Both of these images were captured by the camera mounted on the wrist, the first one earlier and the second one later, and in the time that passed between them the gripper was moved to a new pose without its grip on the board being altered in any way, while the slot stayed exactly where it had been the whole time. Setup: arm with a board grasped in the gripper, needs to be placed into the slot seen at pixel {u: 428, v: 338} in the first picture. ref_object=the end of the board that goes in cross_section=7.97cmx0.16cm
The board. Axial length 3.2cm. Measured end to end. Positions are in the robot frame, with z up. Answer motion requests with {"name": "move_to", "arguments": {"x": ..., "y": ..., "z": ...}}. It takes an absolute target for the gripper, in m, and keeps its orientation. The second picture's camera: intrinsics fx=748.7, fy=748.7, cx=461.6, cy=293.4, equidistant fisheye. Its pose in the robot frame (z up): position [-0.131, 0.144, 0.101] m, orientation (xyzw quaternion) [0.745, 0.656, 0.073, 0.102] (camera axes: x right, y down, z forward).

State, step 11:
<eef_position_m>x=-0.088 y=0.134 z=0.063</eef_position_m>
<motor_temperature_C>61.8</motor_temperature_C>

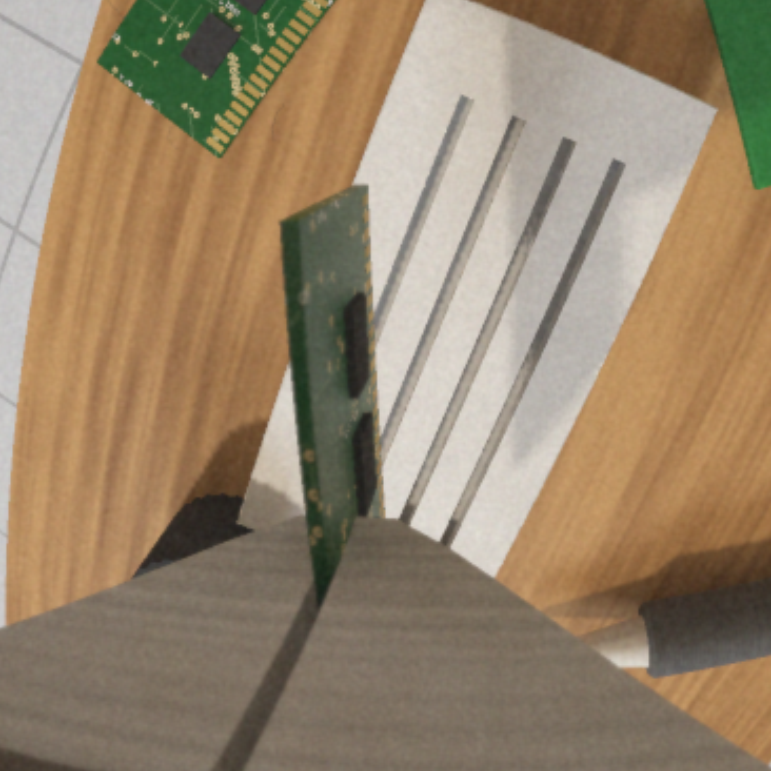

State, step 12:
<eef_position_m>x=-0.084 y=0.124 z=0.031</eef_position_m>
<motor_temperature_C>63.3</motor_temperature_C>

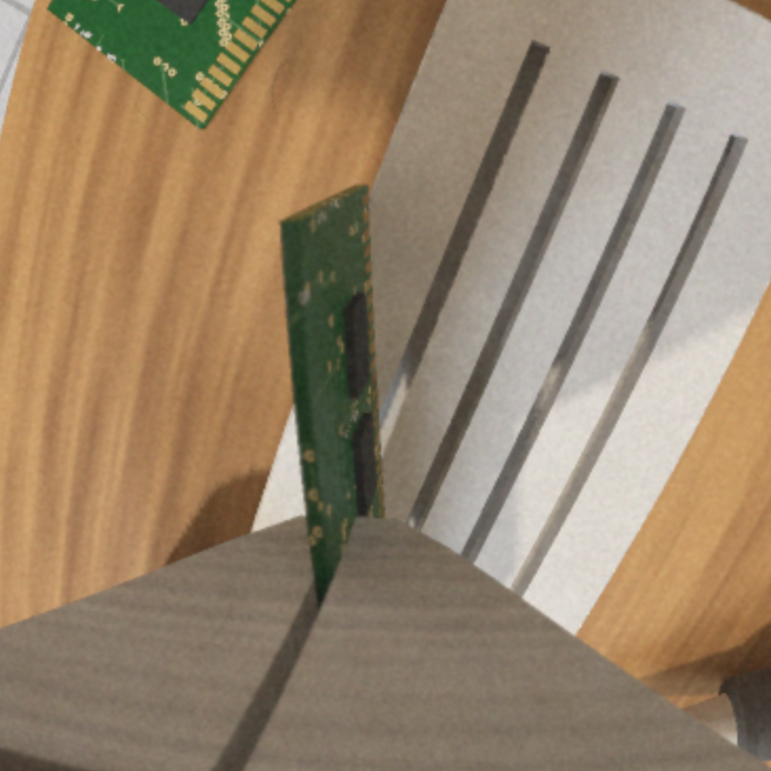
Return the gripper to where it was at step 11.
{"name": "move_to", "arguments": {"x": -0.088, "y": 0.134, "z": 0.063}}
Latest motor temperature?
63.3 C
